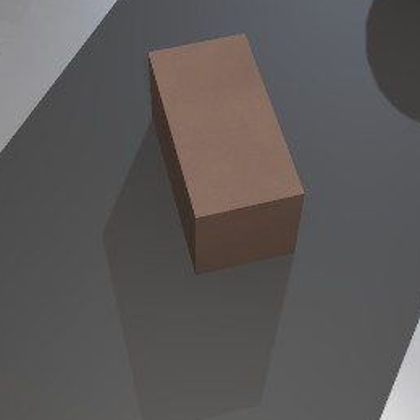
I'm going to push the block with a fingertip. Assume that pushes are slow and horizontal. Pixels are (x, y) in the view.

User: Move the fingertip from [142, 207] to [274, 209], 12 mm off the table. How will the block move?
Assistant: It slides, and turns counterclockwise by about 45° (seen from above).
